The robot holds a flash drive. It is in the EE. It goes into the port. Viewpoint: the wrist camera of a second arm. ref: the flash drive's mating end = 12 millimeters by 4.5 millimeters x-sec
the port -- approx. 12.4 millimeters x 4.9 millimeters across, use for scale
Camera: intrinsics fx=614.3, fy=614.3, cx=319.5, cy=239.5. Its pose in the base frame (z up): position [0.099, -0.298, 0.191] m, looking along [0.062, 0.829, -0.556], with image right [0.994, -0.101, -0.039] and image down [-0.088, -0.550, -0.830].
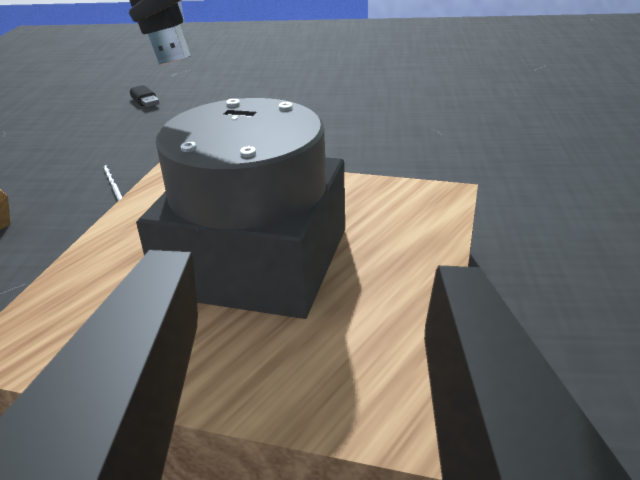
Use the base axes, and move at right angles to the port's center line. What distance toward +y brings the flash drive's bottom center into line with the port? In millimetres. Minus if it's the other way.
-10.7
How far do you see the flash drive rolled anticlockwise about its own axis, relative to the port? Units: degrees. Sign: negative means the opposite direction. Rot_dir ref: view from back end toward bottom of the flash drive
-1
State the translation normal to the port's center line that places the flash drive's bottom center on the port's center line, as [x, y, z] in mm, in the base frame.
[22.5, -10.7, 0.0]
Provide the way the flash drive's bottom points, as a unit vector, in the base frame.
[0.21, -0.15, -0.97]
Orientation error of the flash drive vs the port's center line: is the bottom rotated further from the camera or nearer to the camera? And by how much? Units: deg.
10 deg nearer
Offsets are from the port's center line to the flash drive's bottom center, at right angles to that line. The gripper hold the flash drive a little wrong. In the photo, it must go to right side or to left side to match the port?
Right side
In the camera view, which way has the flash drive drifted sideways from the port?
To the left
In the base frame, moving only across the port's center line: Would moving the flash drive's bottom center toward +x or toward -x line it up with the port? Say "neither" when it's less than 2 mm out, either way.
+x
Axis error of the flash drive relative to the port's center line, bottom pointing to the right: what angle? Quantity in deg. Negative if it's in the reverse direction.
+11
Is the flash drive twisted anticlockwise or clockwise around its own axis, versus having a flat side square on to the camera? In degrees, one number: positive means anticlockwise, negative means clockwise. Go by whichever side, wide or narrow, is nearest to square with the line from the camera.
-33
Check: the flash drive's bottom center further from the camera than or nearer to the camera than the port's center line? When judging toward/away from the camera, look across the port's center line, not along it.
Further
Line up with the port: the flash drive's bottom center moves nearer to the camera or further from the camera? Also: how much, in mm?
12.9 mm nearer
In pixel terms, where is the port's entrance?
x=239, y=113
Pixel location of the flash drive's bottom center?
x=175, y=60
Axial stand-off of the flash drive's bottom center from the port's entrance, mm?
18.5 mm
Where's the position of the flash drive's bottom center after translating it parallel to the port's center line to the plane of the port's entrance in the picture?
x=183, y=107
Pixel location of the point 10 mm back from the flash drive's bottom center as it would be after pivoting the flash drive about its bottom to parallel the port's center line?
x=170, y=33
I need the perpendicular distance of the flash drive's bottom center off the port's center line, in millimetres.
24.9
